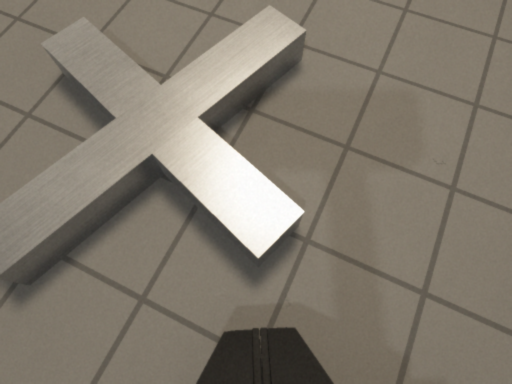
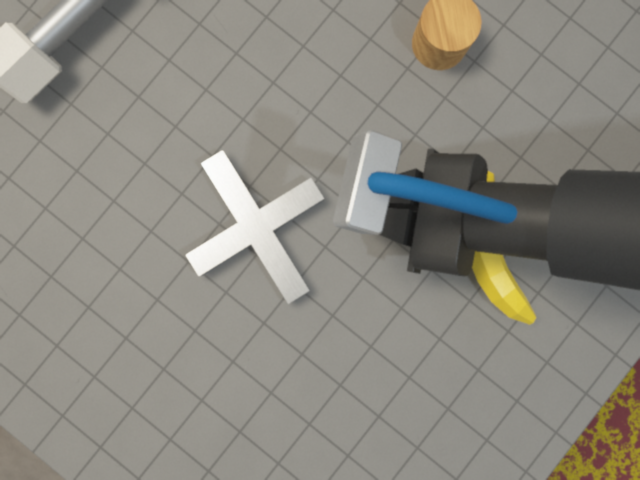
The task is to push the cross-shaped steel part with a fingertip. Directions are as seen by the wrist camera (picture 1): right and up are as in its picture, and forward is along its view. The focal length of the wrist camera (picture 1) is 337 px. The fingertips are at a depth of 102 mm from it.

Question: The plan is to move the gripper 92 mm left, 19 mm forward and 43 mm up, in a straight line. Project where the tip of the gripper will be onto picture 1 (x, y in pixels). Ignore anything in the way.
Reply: (1, 193)

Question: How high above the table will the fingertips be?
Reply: 11 mm

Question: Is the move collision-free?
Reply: No

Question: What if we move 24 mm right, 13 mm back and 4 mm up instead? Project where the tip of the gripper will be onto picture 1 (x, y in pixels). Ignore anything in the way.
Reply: (352, 339)

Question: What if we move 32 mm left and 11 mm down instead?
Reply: (153, 371)
